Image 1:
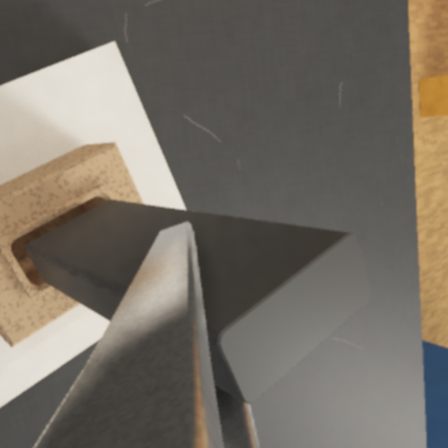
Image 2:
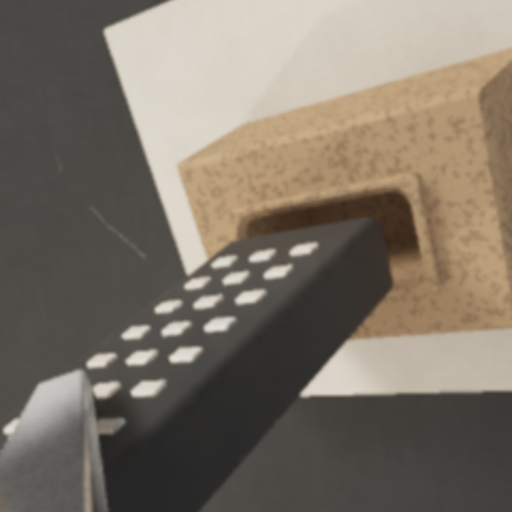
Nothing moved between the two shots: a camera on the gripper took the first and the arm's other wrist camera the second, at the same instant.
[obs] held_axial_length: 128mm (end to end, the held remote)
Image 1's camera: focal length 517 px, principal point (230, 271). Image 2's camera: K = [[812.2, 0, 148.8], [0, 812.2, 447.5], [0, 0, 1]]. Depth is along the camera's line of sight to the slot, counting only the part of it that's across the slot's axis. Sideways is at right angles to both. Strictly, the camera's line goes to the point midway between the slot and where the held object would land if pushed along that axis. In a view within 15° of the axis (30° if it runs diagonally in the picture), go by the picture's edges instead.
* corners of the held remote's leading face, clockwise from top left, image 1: (24, 246), (112, 198), (130, 234), (46, 284)
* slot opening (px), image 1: (70, 240)
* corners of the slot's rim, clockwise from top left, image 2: (238, 222), (404, 190), (423, 280), (262, 299)
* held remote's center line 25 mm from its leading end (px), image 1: (105, 248)

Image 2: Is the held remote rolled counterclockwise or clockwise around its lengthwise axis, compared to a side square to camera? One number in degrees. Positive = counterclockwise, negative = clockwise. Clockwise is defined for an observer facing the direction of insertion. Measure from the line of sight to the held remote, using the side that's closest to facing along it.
-31
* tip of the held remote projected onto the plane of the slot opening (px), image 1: (73, 238)
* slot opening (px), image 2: (326, 250)
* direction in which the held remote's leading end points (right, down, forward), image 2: [0.55, -0.54, 0.64]

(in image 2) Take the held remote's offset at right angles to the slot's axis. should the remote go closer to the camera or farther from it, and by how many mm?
closer to the camera, 1.4 mm

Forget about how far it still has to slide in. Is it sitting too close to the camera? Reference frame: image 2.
No
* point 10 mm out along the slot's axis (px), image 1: (79, 243)
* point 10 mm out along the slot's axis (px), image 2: (309, 266)
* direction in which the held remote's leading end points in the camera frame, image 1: [-0.59, -0.17, 0.79]
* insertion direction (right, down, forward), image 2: [0.55, -0.54, 0.63]

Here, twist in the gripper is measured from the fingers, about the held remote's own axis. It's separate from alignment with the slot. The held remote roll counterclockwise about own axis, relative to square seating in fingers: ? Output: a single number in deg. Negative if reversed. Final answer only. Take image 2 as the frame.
0
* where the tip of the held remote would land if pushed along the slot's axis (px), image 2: (321, 251)
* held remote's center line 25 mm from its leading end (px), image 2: (258, 310)
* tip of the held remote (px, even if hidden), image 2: (306, 265)
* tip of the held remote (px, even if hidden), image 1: (80, 240)

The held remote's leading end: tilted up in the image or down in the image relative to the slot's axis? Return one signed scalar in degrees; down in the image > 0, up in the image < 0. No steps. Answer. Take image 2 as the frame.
0

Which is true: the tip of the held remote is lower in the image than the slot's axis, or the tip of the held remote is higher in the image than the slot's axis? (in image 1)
higher

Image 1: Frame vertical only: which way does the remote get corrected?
Toward the bottom

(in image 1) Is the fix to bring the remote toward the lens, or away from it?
Toward the lens, 0.9 mm.
